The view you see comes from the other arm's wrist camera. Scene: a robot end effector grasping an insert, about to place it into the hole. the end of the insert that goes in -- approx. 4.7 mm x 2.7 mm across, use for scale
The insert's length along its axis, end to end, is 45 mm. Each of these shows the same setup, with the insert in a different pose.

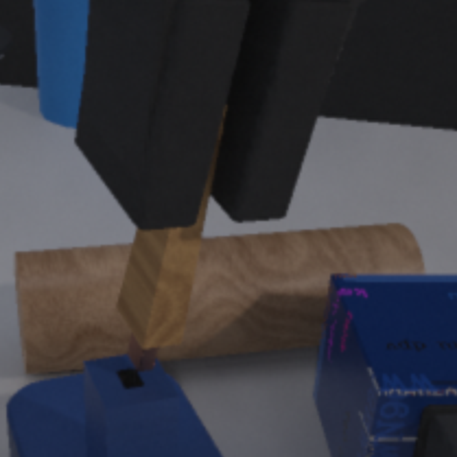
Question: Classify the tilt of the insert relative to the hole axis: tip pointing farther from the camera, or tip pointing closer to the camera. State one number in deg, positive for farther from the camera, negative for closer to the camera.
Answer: 6

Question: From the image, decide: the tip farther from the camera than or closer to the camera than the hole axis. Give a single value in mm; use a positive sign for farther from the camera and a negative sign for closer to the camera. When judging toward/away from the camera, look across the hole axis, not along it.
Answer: 1

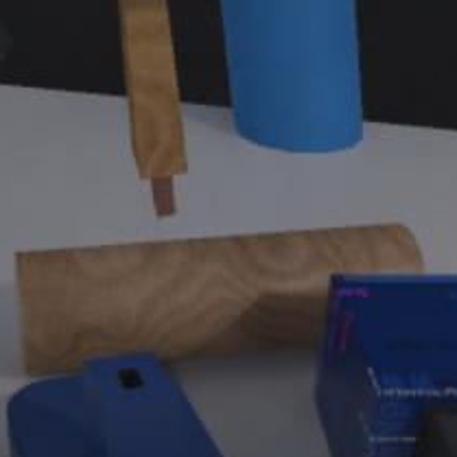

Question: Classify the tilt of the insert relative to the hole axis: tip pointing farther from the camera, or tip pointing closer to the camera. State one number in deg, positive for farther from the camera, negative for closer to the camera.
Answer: 3

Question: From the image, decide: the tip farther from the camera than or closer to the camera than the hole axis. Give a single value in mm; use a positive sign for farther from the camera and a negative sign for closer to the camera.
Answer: 3

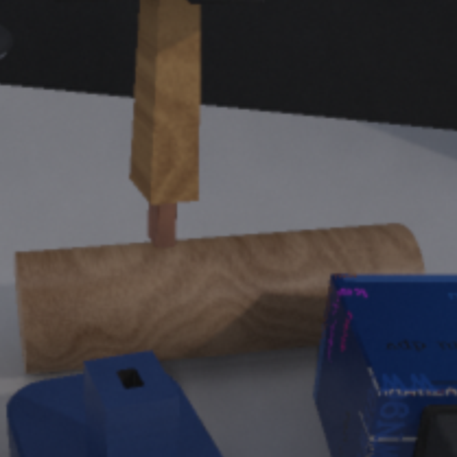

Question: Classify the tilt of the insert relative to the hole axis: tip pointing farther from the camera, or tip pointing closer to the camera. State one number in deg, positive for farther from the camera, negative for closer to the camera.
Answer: -3

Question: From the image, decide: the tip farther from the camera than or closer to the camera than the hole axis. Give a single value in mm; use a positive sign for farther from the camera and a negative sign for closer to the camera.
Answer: -5

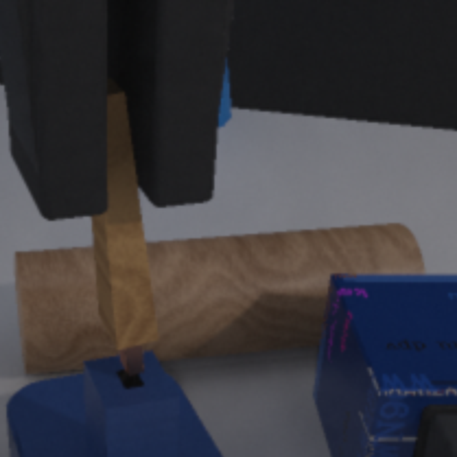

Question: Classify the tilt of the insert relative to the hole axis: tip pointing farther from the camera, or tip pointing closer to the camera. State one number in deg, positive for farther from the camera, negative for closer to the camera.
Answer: 2

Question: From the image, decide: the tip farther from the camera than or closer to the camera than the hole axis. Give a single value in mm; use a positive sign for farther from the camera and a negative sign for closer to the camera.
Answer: 1

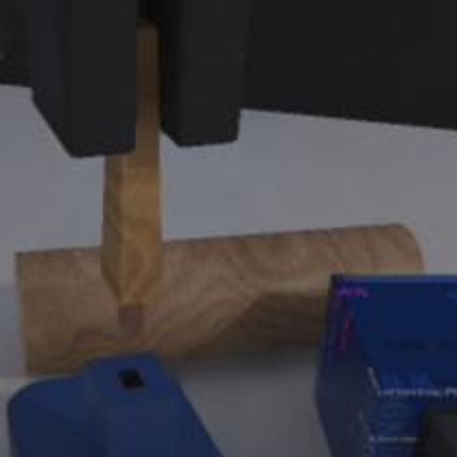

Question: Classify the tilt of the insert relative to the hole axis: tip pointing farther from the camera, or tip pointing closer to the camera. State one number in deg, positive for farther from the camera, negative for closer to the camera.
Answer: 0

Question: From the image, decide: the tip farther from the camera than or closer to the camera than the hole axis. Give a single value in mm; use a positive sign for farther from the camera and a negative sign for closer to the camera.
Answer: 0

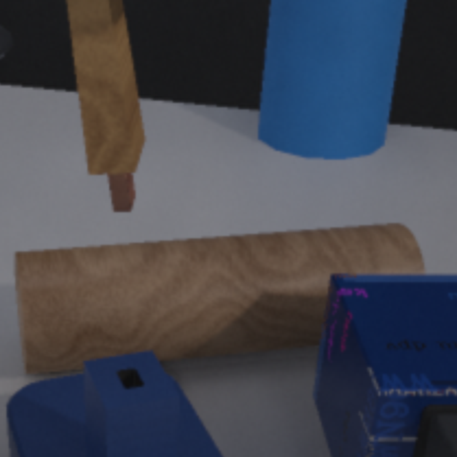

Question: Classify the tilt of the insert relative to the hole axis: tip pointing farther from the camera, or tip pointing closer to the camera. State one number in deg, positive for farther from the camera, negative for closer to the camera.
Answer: 4

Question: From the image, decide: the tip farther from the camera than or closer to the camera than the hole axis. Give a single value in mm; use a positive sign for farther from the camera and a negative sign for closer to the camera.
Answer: 4

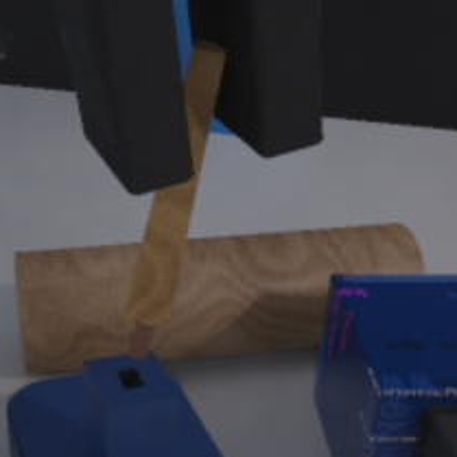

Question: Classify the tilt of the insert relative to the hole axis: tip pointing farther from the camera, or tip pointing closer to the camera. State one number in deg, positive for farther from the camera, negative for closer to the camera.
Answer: -3

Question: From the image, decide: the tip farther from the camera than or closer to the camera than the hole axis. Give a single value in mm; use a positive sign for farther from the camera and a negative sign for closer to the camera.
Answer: -4

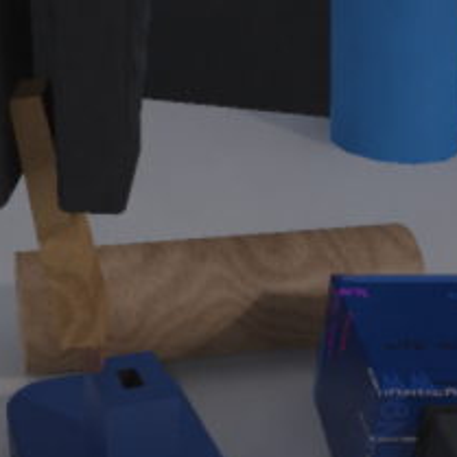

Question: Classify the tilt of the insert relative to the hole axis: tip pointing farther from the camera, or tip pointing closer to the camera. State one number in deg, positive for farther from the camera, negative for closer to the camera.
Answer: 4
